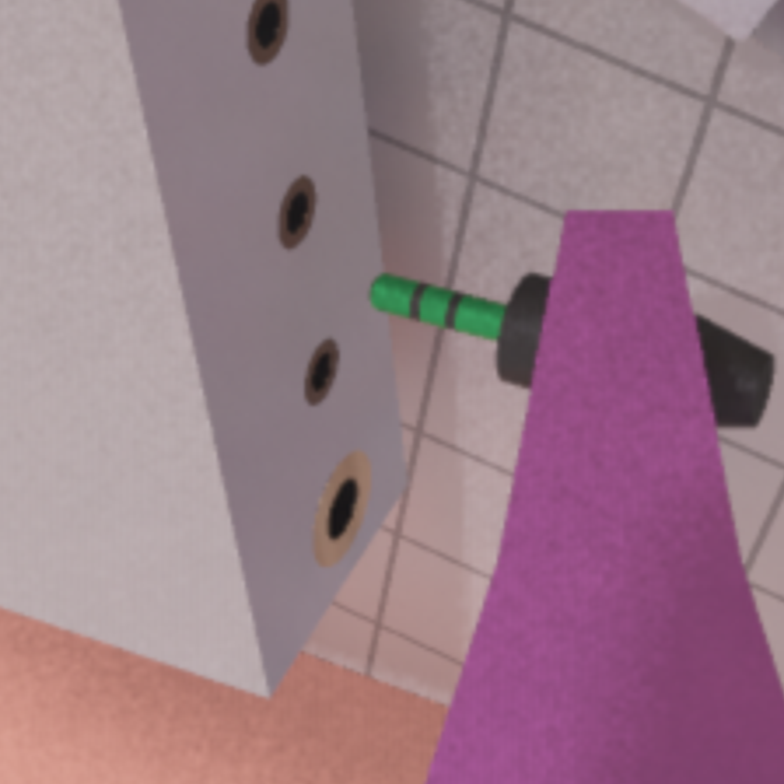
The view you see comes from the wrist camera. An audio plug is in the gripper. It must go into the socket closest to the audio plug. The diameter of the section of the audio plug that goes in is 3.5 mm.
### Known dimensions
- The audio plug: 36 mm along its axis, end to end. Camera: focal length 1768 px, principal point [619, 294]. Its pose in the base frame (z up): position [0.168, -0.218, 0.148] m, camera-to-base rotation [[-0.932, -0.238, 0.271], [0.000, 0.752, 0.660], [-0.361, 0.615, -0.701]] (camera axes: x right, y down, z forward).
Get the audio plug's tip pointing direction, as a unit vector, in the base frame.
[1.00, 0.00, 0.01]
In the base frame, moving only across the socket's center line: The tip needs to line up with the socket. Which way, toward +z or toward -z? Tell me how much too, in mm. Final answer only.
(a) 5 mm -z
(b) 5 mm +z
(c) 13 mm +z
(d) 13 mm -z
a
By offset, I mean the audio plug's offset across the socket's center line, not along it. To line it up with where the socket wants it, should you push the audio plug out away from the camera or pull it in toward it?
Push out
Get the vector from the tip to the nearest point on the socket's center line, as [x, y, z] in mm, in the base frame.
[0.0, -2.1, -5.0]
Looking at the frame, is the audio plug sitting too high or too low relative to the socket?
Too low
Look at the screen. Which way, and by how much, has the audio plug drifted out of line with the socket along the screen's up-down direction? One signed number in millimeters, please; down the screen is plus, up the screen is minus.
+5 mm
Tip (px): [375, 289]
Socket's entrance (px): [296, 212]
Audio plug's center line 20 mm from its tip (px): [582, 344]
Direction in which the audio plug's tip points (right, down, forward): [-0.93, -0.24, 0.27]
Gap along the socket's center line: 10 mm
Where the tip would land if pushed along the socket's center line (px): [272, 262]
